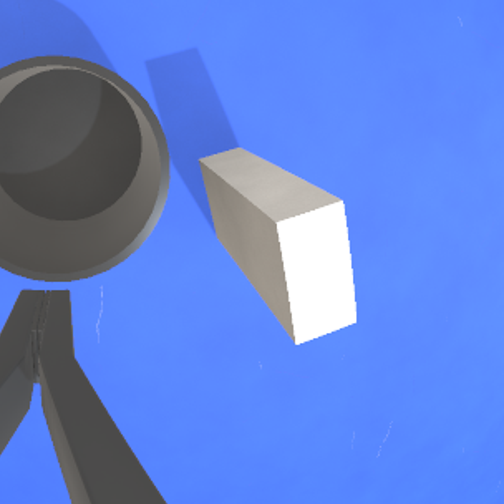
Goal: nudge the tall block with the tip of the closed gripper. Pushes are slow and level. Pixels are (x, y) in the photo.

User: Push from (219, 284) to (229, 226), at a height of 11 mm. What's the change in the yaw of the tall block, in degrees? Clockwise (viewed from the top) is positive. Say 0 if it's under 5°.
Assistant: 0
